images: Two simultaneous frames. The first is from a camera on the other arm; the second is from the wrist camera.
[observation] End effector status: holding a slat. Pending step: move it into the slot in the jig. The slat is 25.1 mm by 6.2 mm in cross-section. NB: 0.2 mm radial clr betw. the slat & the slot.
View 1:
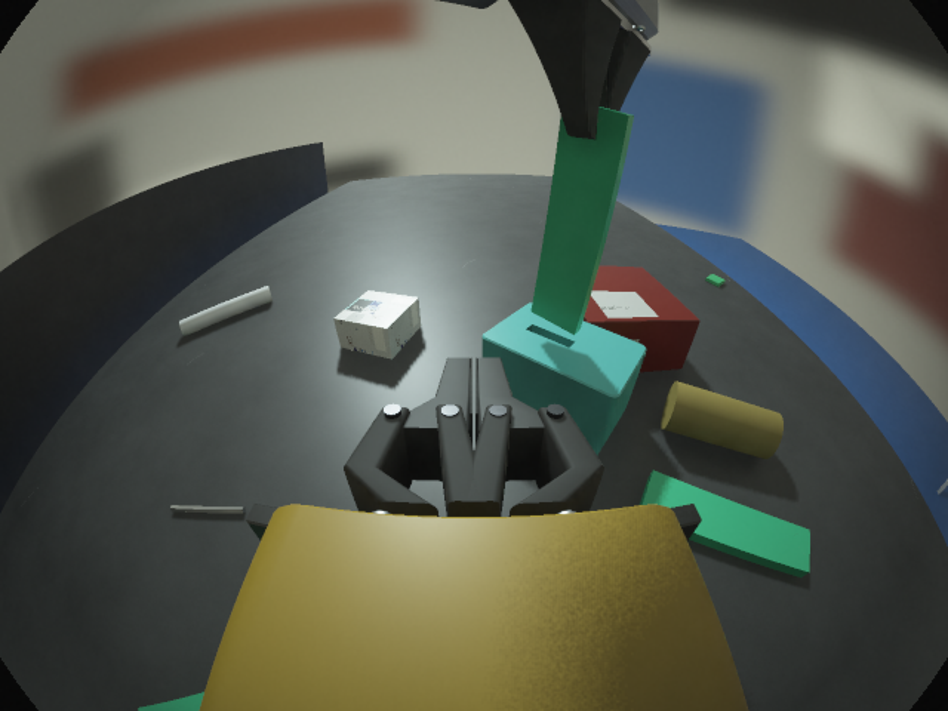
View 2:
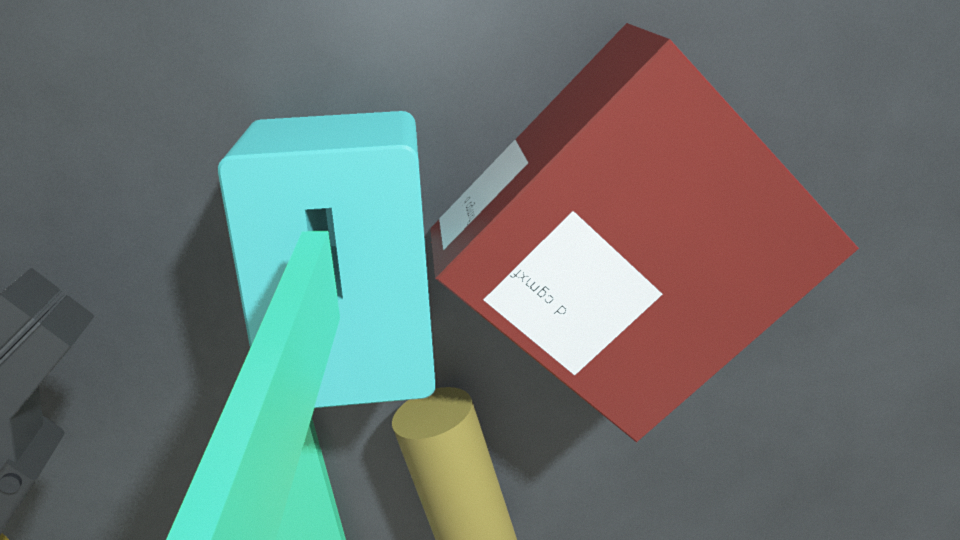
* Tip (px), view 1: [555, 320]
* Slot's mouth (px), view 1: [550, 335]
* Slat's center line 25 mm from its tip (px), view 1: [565, 277]
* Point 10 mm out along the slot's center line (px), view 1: [552, 318]
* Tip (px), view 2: [321, 275]
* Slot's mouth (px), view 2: [324, 255]
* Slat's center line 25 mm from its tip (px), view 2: [300, 335]
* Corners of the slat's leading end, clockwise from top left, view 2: [302, 231], [328, 230], [340, 317], [316, 317]
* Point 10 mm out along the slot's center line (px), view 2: [320, 270]
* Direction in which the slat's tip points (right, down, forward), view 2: [0.01, -0.52, 0.86]
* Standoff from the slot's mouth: 9.4 mm
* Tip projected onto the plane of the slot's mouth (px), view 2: [325, 261]
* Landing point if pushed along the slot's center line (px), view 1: [553, 336]
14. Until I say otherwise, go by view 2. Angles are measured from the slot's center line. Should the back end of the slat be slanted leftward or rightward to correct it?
It should be slanted rightward.
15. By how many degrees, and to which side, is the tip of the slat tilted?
3° to the right
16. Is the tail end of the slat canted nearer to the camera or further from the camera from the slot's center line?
Further
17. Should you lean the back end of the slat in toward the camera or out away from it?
toward
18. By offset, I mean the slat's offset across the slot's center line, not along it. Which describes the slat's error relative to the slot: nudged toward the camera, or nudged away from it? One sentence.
It's nudged away from the camera.
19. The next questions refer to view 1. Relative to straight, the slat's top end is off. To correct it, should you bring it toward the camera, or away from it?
away
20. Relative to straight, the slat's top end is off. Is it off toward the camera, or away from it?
toward
